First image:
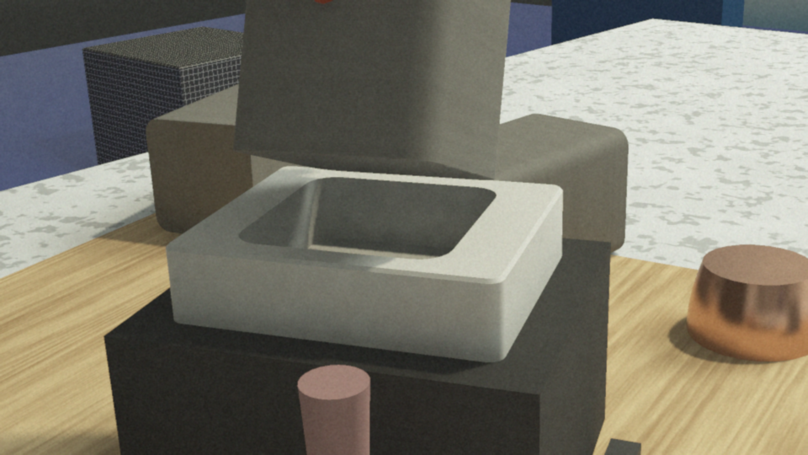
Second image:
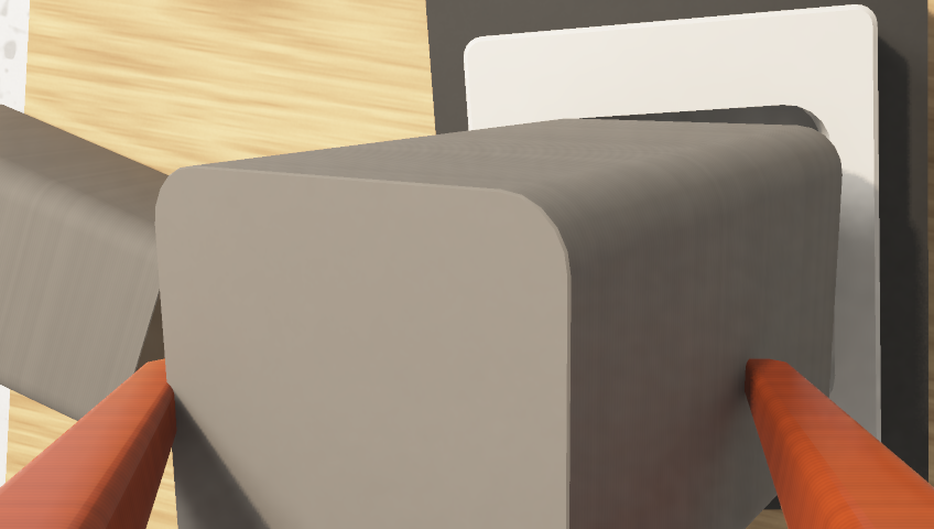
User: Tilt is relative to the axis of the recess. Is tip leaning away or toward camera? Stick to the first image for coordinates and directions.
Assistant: toward
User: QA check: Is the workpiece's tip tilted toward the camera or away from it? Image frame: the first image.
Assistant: The tip is tilted 21° toward the camera.
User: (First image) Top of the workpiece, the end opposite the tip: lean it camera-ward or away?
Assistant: Camera-ward
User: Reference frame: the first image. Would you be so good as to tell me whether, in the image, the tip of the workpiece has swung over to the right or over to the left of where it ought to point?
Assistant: It has swung 8° over to the left.
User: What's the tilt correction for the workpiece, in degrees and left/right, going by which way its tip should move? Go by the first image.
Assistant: 8° right
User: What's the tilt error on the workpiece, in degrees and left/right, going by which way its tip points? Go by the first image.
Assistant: 8° left
